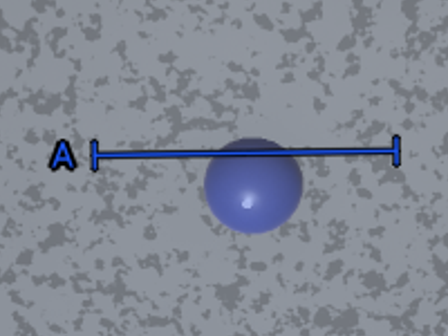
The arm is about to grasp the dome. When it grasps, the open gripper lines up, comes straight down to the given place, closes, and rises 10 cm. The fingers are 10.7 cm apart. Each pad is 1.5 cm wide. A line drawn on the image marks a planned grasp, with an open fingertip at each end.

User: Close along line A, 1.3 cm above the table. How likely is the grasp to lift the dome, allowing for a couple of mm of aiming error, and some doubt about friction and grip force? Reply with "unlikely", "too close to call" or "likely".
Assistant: unlikely
